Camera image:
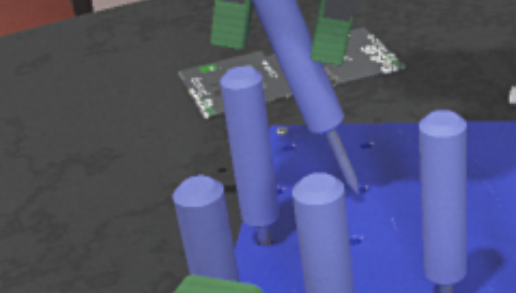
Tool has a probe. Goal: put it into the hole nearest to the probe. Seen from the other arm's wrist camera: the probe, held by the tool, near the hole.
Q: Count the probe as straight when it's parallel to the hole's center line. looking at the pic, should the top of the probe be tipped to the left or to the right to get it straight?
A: right
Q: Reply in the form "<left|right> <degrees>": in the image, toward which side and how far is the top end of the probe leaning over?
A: left 16
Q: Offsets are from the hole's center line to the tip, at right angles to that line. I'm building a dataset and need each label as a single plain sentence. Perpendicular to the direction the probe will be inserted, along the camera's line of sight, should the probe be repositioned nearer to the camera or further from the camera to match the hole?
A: It should be repositioned further from the camera.
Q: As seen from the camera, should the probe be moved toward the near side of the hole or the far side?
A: far
